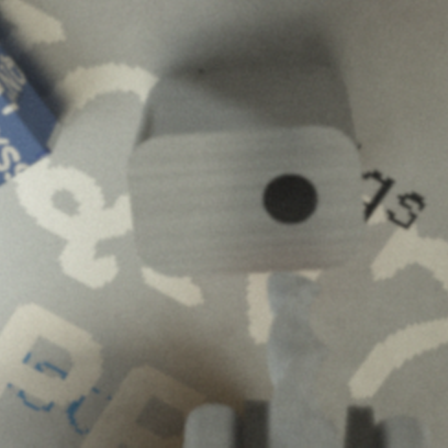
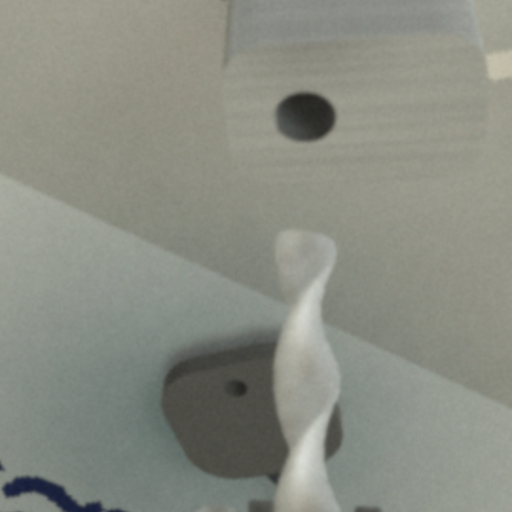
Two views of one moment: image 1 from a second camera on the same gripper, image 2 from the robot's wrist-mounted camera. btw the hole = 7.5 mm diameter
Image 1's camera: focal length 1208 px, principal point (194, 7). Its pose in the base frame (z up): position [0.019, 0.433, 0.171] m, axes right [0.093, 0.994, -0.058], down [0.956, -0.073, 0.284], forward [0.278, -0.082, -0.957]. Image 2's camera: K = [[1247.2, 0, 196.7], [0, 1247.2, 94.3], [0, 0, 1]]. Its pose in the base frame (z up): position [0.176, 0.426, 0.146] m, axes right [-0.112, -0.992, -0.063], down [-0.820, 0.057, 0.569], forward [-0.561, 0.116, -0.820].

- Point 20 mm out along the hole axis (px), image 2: (306, 227)
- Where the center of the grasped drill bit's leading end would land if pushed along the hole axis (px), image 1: (290, 200)
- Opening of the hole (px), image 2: (305, 117)
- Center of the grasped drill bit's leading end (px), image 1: (294, 284)
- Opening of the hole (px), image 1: (290, 199)
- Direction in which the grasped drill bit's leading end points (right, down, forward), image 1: [0.06, -0.16, 0.99]
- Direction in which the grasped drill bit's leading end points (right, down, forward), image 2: [0.06, -0.67, 0.74]
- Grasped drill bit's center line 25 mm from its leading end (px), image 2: (307, 449)
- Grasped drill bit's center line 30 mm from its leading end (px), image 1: (301, 413)
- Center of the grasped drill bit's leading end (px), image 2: (306, 240)
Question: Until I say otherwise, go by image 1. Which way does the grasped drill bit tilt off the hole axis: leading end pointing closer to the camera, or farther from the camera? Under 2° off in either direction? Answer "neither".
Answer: Farther
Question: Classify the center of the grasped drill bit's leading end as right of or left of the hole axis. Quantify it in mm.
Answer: 0 mm
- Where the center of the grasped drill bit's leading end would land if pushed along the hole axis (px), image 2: (304, 116)
